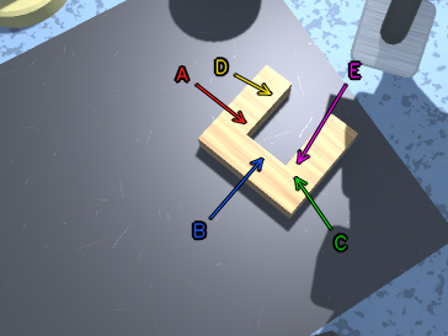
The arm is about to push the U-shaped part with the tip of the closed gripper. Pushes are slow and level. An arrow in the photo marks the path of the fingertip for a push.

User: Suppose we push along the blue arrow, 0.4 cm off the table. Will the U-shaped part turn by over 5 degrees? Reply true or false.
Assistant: false
